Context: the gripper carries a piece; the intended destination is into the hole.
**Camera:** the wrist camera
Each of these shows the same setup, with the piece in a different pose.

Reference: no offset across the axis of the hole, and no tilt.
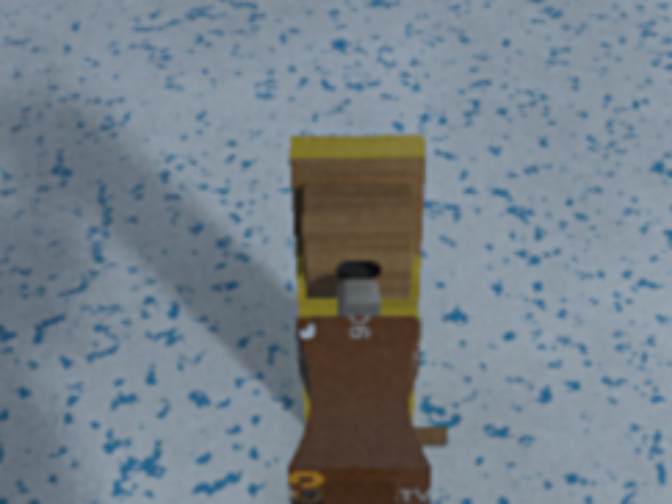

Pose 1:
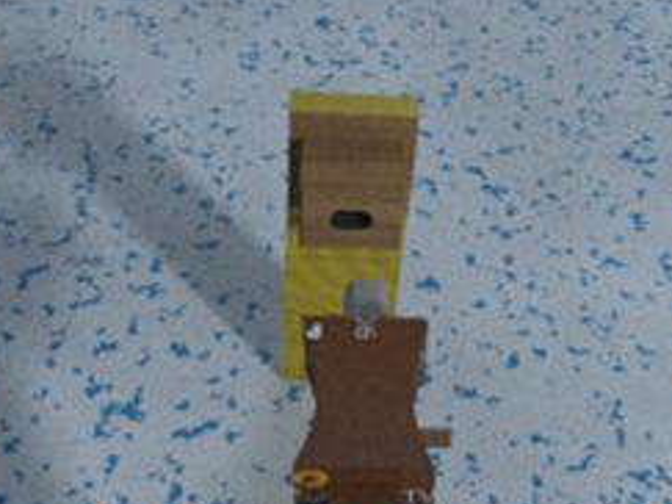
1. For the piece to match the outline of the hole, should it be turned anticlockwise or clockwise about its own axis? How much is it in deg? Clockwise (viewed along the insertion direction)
Clockwise, 4°

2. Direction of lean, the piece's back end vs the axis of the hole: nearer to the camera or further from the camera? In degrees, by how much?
0°

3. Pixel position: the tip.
(366, 287)

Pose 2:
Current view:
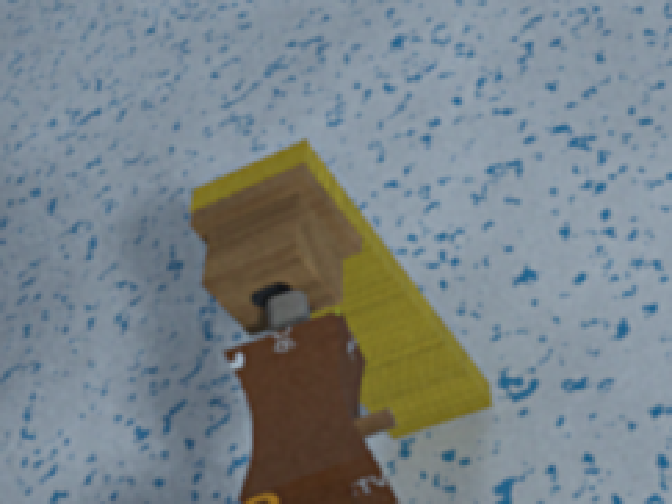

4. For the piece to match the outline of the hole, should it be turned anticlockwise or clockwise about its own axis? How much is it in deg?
Anticlockwise, 11°

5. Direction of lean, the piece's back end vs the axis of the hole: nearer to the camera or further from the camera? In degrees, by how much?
Nearer, 3°

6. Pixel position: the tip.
(286, 301)

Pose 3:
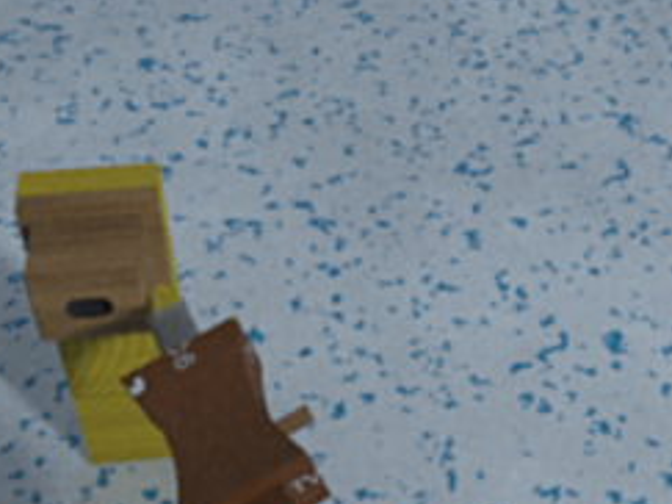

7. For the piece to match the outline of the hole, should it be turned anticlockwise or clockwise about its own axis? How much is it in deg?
Clockwise, 15°

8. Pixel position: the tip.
(167, 315)

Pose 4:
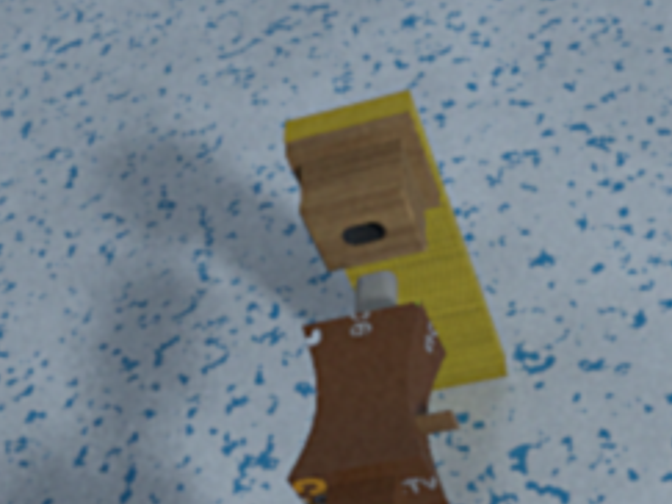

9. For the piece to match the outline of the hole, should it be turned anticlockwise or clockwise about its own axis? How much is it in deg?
Clockwise, 2°

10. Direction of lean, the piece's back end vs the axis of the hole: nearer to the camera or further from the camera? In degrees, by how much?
Further, 1°

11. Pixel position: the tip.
(376, 280)
